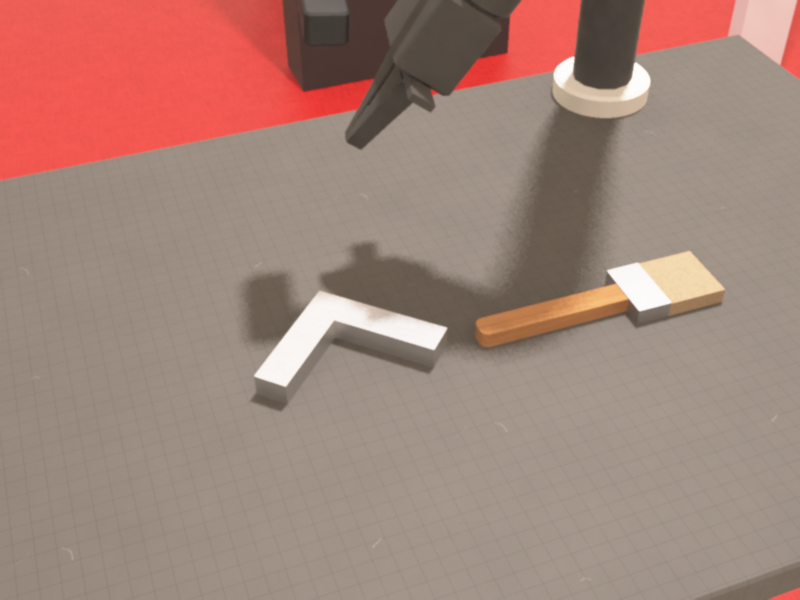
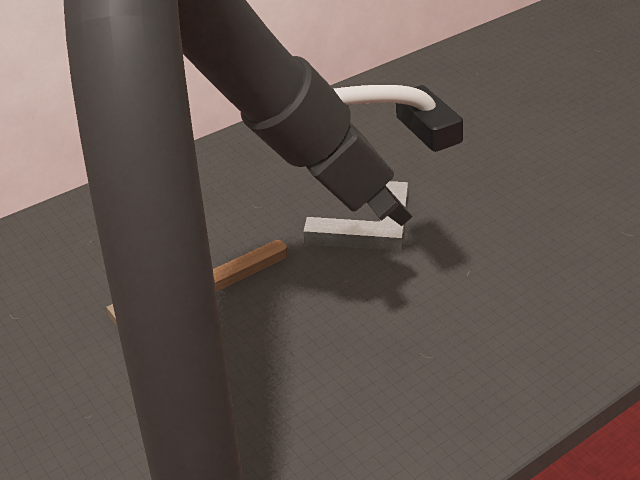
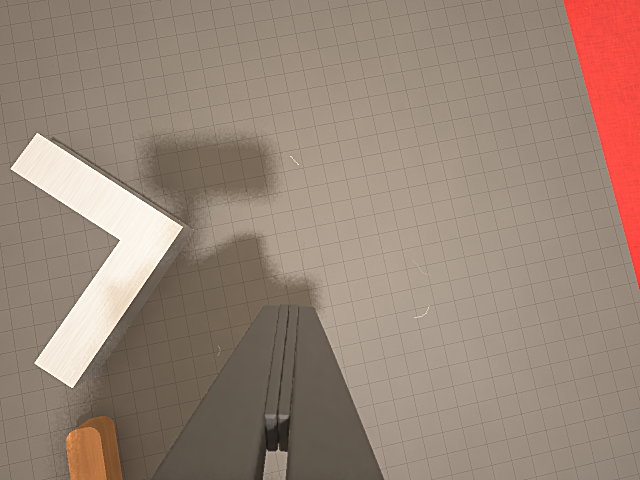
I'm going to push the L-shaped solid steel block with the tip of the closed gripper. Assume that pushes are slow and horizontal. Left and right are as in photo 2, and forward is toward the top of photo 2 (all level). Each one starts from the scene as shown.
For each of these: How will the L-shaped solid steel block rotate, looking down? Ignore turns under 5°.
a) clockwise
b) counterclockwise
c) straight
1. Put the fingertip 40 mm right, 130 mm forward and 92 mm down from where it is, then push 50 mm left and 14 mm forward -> b
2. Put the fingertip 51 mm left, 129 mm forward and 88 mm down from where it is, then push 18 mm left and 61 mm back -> b
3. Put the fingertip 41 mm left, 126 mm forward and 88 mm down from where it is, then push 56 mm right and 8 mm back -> a
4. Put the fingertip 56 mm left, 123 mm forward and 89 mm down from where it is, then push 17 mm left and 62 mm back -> b
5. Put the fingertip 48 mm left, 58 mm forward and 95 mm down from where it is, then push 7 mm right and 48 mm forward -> a
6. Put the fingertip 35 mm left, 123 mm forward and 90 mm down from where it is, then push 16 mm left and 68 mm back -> b
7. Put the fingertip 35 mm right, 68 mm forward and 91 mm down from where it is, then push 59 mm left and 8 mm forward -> a
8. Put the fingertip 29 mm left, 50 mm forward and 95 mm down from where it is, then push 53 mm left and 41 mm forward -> a
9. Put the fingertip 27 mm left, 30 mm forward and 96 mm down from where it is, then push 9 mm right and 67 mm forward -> b
